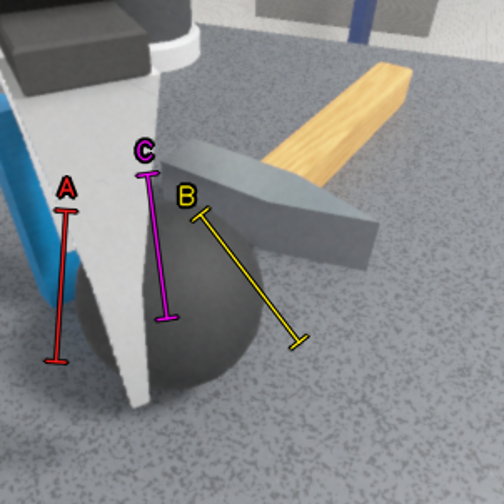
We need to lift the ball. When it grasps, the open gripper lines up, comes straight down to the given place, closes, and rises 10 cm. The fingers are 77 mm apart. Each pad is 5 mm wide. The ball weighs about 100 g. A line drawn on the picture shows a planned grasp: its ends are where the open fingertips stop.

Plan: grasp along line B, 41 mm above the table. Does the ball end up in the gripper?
No.
